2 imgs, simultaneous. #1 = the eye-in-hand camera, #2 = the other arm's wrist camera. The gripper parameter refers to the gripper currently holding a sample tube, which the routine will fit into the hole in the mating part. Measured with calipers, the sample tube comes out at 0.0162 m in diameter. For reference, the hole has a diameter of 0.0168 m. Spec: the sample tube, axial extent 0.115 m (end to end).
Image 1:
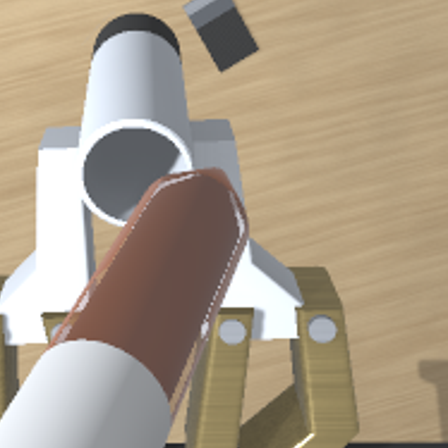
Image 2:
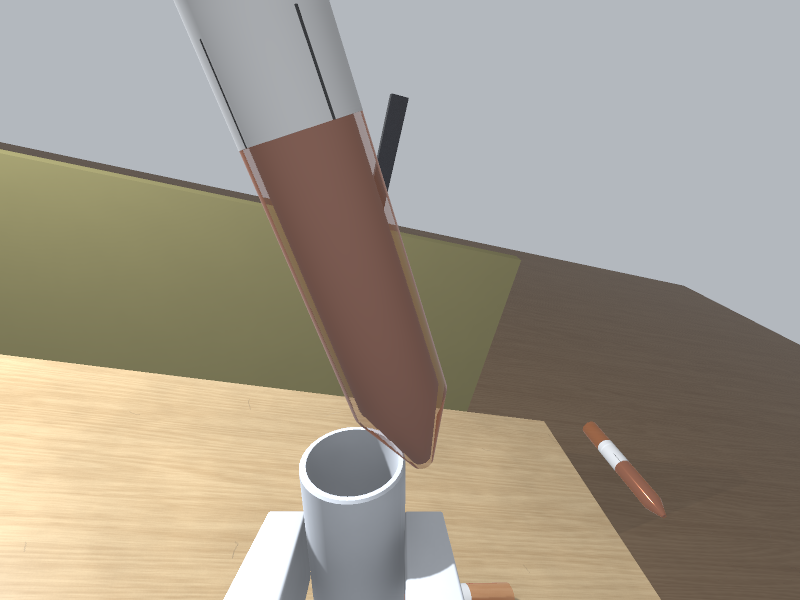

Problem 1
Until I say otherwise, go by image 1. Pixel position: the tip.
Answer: (215, 178)
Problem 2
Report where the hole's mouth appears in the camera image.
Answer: (134, 175)
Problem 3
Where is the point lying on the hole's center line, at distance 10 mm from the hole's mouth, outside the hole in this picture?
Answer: (134, 201)
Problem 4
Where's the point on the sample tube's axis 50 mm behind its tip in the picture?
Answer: (119, 363)
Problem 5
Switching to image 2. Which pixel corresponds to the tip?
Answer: (422, 460)
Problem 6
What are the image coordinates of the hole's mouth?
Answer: (352, 459)
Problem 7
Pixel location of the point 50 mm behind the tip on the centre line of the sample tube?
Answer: (322, 188)
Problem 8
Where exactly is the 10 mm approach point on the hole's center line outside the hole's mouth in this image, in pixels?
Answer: (350, 414)
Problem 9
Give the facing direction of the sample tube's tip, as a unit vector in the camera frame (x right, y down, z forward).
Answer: [0.29, 0.87, 0.40]
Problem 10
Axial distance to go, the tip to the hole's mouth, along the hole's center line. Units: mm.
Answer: 0.7 mm
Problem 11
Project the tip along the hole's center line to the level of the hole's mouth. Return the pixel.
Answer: (422, 463)
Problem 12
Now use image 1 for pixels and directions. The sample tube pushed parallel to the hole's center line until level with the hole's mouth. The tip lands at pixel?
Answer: (215, 176)
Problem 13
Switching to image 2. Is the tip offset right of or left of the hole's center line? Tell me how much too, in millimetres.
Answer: right, 12.6 mm
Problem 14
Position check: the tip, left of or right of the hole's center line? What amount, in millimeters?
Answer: right, 12.6 mm
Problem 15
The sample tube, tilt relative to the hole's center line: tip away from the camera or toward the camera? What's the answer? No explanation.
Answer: away
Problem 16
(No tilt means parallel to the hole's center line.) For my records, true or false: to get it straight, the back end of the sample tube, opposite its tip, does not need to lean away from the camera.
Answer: False
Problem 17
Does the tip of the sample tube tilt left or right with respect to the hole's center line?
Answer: right
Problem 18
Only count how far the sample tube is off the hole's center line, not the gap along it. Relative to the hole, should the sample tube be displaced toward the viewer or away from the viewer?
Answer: Away from the viewer
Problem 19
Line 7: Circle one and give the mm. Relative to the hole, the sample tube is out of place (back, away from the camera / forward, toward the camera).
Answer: Forward, toward the camera, 1.3 mm
